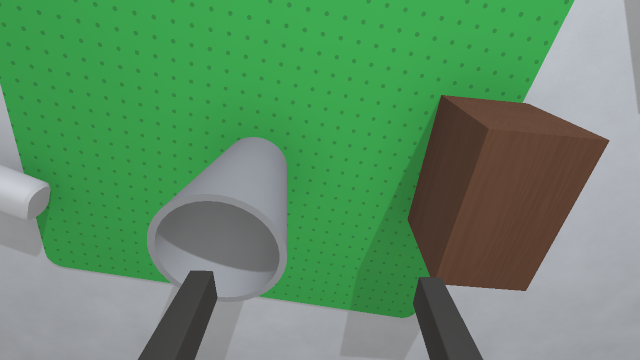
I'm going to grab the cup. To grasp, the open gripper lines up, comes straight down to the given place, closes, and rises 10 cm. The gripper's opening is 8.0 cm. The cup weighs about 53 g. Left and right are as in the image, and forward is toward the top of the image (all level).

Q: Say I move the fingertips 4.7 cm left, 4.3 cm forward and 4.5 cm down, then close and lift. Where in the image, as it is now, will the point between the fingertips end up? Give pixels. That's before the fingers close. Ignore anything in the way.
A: (215, 145)

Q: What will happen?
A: The fingers miss it, and close on air.
